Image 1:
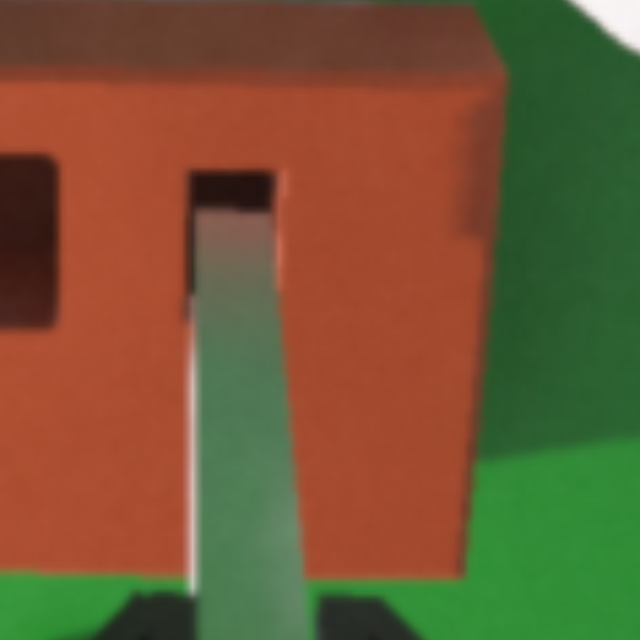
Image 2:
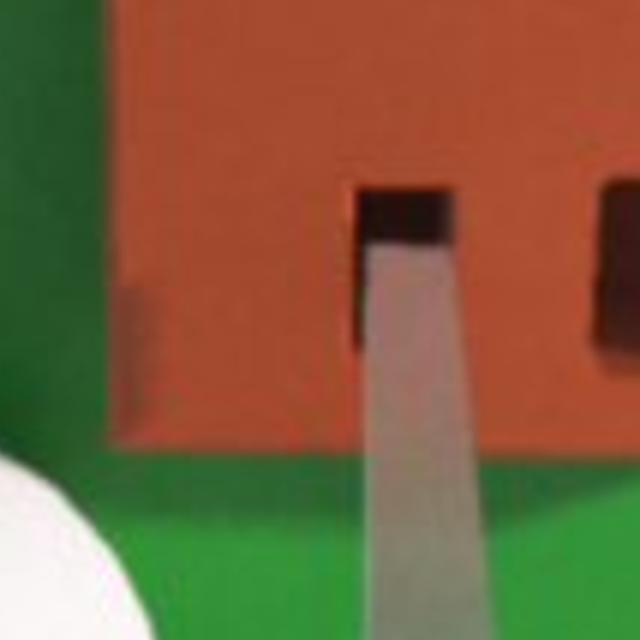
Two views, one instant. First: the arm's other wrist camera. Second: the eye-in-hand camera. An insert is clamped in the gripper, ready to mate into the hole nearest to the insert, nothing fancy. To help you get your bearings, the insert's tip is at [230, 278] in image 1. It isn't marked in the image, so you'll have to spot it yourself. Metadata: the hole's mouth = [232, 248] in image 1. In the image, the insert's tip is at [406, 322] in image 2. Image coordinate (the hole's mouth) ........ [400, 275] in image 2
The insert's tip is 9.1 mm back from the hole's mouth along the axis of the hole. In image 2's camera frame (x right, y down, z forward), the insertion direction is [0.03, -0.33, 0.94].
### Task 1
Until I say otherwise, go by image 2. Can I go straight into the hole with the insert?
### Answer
No. Shift the insert 0.8 mm nearer to the camera. Then guide it straight in.
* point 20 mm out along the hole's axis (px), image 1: [236, 337]
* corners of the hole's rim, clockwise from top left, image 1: [189, 170], [280, 172], [274, 323], [186, 321]
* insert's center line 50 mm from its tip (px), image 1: [242, 568]
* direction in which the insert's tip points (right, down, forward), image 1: [0.03, -0.33, 0.94]
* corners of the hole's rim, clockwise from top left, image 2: [352, 187], [453, 190], [447, 360], [348, 358]
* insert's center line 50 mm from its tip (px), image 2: [420, 620]
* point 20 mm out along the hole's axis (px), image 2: [404, 364]
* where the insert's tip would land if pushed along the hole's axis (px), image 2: [404, 283]
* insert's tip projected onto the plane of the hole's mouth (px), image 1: [229, 240]
